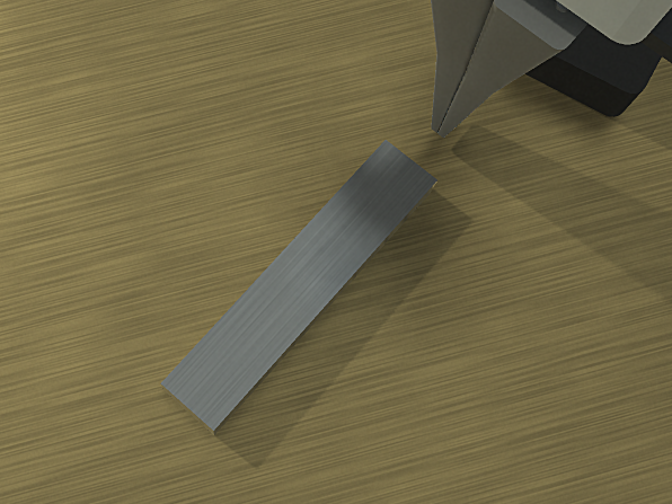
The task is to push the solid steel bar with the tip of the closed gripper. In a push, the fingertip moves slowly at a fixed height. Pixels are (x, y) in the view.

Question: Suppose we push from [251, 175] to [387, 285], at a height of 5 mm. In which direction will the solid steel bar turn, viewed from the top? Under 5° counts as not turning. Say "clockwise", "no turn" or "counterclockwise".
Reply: clockwise
